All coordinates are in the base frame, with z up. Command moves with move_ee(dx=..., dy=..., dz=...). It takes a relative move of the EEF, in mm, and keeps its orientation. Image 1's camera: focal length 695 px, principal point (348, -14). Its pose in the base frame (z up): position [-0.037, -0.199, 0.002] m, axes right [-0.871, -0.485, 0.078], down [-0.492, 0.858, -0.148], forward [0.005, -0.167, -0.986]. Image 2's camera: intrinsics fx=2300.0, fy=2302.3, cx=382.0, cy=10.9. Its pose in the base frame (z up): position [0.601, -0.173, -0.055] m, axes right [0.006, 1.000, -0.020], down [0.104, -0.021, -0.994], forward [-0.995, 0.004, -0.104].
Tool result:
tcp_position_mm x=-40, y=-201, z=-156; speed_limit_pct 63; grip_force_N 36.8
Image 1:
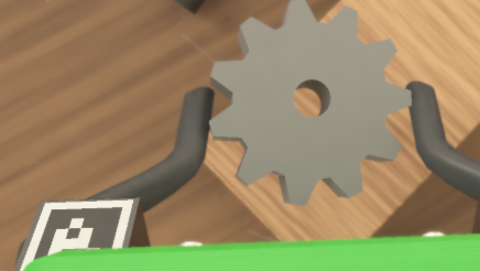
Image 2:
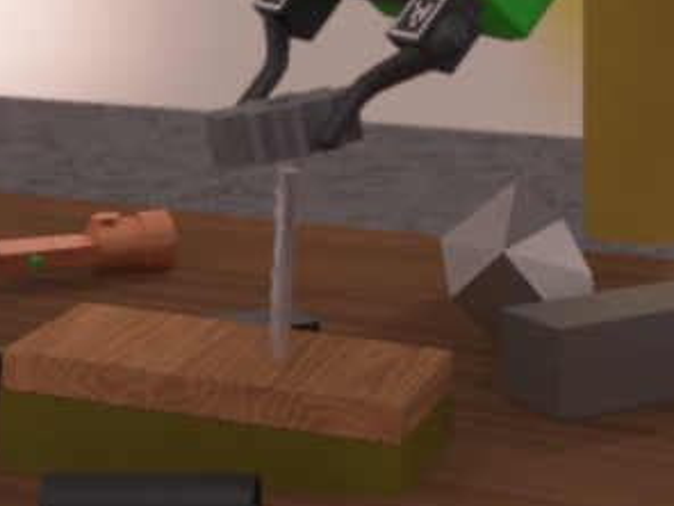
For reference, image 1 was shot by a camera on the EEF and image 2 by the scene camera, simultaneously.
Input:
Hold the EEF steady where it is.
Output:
move_ee(dx=0, dy=0, dz=0)
